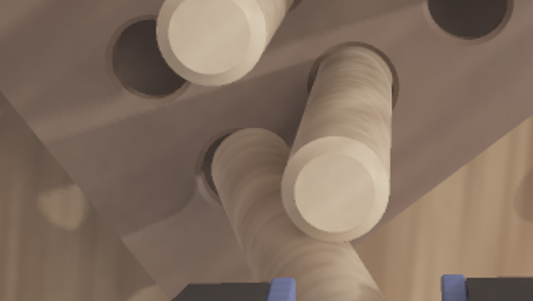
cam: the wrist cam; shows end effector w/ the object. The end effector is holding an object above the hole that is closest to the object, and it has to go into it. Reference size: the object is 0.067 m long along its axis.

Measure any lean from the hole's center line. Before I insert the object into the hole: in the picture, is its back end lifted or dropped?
Dropped
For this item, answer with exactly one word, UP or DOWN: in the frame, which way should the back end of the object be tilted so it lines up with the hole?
UP
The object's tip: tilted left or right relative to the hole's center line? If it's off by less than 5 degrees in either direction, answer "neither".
left
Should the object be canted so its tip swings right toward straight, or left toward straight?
Right
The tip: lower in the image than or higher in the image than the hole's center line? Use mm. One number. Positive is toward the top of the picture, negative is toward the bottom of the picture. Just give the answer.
2.8
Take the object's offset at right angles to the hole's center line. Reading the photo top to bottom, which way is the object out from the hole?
Toward the top
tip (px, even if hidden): [251, 165]
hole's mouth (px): [240, 172]
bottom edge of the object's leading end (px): [251, 194]
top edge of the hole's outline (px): [239, 133]
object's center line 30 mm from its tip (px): [297, 254]
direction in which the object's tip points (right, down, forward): [-0.23, -0.18, 0.96]
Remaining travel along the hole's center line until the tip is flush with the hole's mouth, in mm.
Can't tell exactly from nearly end-on: roughly 0 to 18 mm. A side view would settle it.
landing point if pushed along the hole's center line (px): [258, 147]
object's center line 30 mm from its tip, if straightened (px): [217, 242]
